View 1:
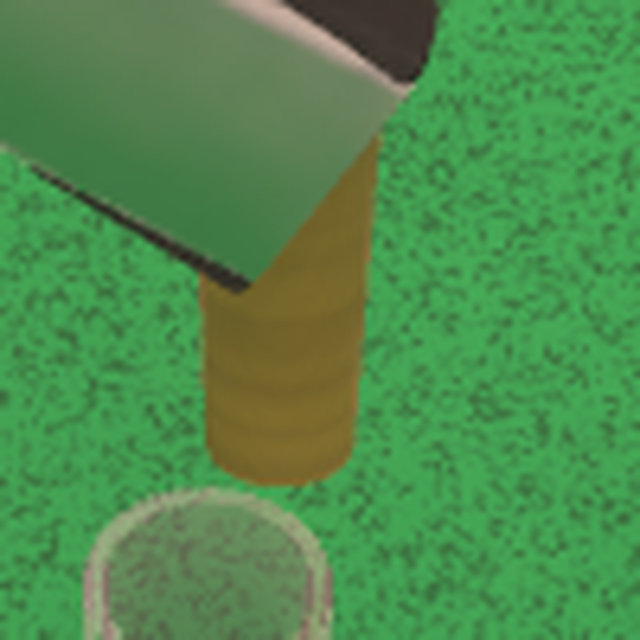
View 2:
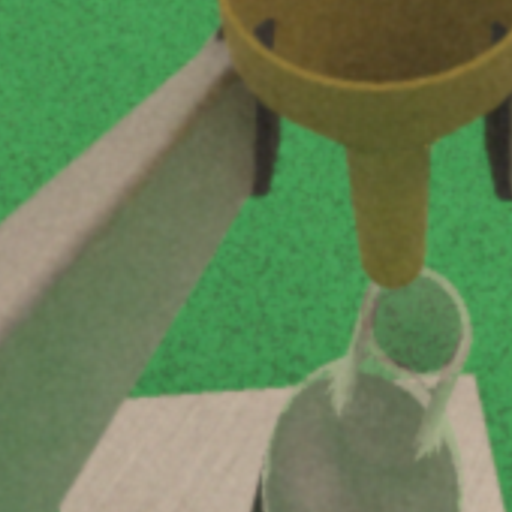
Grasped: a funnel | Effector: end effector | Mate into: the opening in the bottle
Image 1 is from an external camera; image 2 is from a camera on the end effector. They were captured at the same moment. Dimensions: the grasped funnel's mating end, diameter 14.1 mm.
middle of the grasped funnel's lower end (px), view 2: [392, 254]
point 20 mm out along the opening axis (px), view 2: [440, 250]
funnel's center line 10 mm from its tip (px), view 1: [282, 334]
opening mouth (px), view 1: [207, 585]
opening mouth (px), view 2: [416, 321]

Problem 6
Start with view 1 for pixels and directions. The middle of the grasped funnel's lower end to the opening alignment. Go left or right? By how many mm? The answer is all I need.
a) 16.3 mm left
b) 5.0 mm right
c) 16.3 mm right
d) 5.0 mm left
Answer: d

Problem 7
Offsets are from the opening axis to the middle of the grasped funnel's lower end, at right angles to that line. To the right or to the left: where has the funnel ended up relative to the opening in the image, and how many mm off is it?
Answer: To the right, 5.0 mm

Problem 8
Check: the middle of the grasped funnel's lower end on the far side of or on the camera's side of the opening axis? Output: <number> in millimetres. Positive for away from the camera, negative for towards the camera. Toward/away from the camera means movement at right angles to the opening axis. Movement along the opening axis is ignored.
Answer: 5.5
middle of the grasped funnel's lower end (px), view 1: [279, 441]

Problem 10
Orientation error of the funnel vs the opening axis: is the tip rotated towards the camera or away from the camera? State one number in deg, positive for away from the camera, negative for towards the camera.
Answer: -12

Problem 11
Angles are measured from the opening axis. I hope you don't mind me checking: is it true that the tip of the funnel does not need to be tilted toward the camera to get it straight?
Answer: Yes
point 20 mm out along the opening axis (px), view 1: [213, 418]
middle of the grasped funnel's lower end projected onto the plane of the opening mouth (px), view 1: [274, 532]
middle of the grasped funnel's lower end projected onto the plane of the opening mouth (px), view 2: [381, 292]

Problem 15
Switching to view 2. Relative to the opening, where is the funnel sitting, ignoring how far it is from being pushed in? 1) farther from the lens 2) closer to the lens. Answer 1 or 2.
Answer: 1

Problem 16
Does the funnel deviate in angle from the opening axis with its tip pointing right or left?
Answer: right

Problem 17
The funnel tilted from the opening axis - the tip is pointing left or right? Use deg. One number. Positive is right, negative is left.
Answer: 10
